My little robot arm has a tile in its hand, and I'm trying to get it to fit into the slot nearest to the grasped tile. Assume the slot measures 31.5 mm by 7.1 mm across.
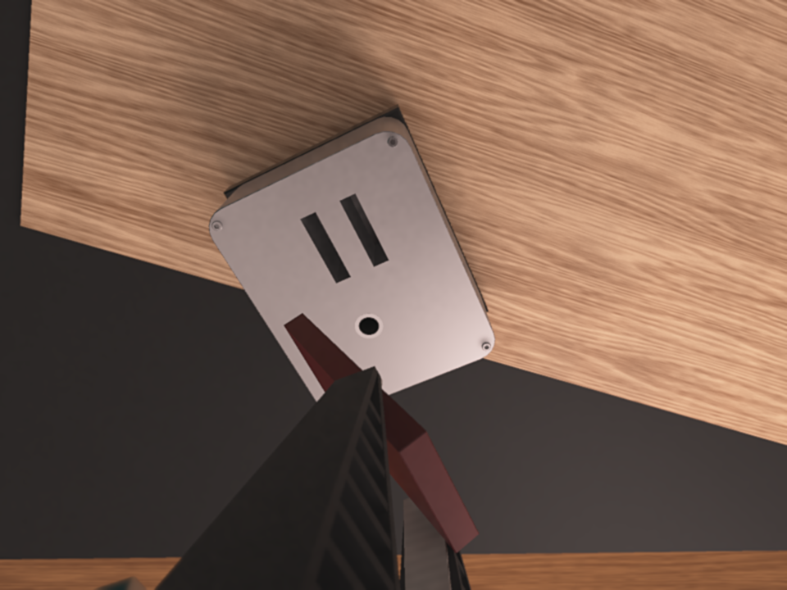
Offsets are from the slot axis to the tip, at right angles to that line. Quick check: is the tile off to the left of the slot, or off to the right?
It's off to the right.

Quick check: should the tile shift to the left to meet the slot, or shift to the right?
It should shift to the left.

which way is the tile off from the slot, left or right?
right

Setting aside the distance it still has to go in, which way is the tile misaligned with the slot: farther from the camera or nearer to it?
Farther

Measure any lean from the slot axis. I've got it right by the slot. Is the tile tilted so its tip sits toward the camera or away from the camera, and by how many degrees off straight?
Tip away from the camera, 14°

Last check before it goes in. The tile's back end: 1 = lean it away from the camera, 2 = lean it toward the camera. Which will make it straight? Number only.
1

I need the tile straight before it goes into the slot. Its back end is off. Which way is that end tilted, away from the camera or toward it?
Toward the camera.

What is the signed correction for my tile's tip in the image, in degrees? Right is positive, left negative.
24°
